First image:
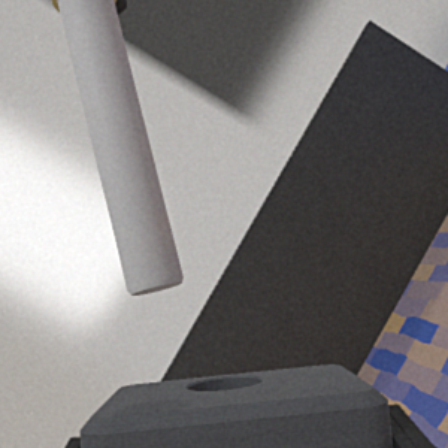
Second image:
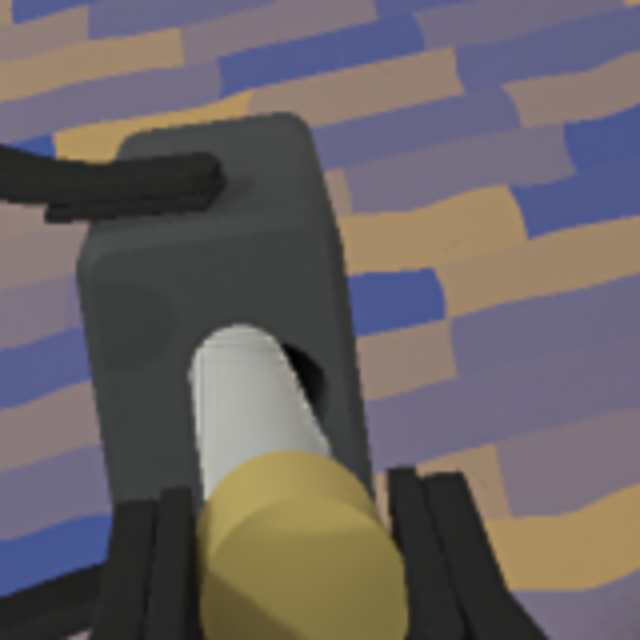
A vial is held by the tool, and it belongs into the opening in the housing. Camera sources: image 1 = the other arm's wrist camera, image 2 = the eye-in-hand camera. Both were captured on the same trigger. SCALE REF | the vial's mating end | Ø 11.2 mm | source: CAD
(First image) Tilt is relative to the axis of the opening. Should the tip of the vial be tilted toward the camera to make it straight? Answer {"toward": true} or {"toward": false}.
{"toward": false}

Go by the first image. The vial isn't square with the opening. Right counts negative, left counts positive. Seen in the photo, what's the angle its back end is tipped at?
8.5°

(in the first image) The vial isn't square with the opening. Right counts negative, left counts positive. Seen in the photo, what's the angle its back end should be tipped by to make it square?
-8.5°

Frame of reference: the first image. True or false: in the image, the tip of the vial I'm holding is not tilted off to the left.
True

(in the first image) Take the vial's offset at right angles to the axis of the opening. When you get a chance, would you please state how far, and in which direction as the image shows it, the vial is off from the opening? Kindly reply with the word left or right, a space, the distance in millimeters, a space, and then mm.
left 12 mm

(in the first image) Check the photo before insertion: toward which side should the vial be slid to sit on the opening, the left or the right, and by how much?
The right, 12 mm

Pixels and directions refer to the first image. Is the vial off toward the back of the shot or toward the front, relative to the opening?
Toward the front

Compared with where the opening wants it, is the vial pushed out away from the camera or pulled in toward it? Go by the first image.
Pulled in
